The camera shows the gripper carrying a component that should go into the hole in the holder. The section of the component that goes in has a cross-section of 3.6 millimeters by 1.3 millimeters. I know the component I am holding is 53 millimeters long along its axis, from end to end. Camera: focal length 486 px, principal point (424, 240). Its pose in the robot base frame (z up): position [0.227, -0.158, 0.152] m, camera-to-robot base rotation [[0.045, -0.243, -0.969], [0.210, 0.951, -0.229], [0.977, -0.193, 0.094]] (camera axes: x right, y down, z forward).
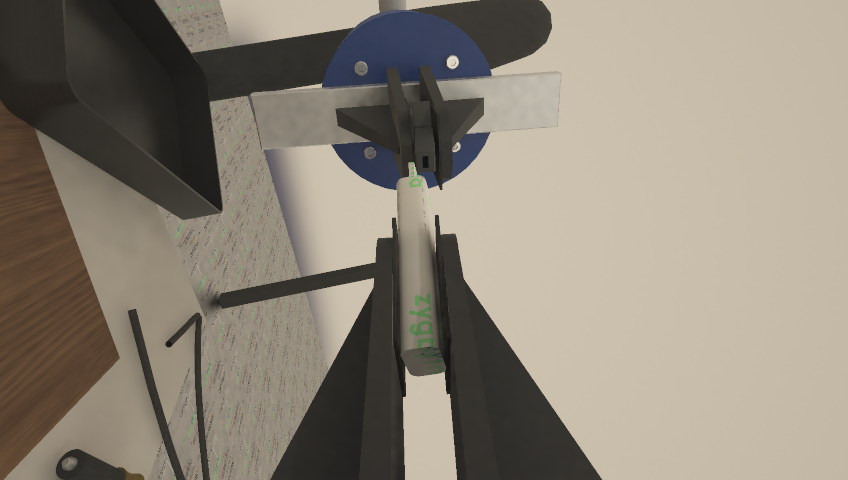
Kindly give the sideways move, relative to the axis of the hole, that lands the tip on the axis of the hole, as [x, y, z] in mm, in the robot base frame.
[-4.1, 2.8, 3.3]
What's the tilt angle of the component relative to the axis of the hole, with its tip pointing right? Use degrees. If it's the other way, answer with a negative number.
-0.2
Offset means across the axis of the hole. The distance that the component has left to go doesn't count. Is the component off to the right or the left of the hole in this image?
The left
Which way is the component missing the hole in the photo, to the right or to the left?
It's missing it to the left.
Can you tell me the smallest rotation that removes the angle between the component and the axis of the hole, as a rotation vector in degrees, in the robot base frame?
[0, 0, -1]
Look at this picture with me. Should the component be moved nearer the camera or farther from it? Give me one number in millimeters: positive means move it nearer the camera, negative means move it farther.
-5 mm
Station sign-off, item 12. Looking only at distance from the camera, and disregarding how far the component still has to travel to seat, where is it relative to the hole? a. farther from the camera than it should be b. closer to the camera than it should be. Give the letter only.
b
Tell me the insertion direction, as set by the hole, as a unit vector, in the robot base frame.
[-0.47, -0.87, 0.16]
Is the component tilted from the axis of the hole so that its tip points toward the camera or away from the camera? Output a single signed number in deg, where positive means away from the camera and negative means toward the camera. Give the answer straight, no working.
-0.6
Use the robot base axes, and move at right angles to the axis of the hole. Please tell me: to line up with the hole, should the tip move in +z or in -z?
+z
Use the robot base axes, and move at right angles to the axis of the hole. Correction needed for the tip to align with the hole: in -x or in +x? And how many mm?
-x, 4 mm
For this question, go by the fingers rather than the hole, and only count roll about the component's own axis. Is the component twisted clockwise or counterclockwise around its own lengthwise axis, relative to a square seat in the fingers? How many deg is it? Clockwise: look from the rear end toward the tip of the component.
Counterclockwise, 9.4°
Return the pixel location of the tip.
(412, 167)
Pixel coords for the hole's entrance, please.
(425, 162)
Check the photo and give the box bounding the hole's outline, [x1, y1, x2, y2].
[422, 156, 428, 168]
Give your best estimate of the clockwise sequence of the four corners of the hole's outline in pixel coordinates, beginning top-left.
(422, 156), (428, 156), (428, 167), (422, 168)
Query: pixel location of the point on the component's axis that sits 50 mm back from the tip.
(423, 349)
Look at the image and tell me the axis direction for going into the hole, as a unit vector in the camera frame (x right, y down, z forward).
[-0.05, -0.74, 0.67]
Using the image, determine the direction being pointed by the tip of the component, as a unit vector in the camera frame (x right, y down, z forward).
[-0.05, -0.74, 0.67]
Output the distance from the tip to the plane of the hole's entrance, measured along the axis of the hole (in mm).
8 mm
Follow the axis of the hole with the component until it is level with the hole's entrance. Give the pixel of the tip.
(411, 147)
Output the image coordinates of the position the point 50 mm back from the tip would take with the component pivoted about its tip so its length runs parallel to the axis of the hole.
(422, 347)
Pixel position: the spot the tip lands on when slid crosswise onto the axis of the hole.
(427, 181)
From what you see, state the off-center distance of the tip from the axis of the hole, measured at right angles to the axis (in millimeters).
6 mm
